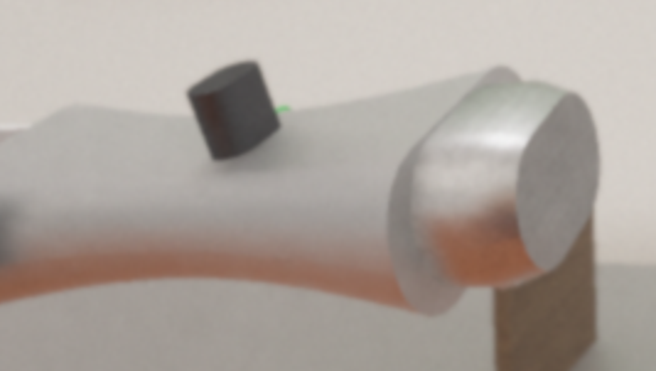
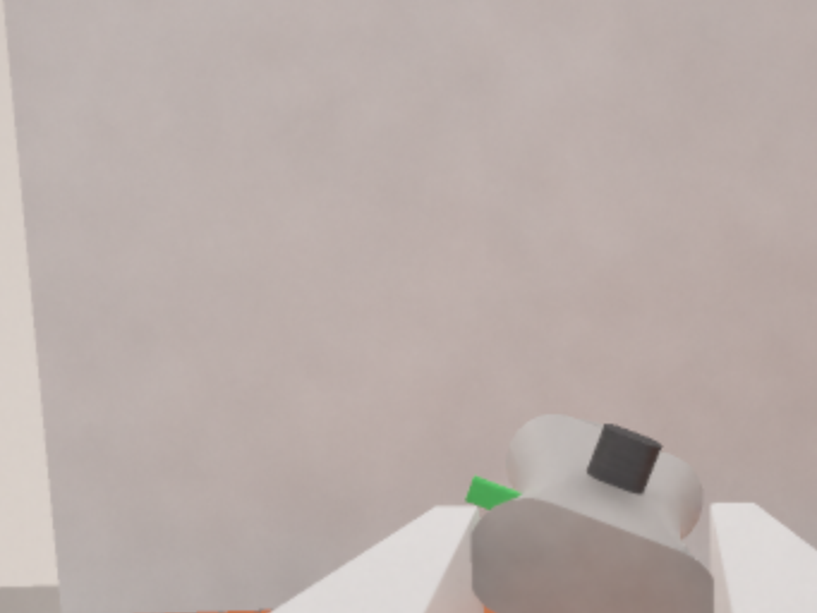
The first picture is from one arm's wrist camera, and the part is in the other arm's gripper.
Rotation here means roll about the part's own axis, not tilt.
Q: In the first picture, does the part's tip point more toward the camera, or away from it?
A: Toward
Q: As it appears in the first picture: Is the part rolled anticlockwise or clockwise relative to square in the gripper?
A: Anticlockwise
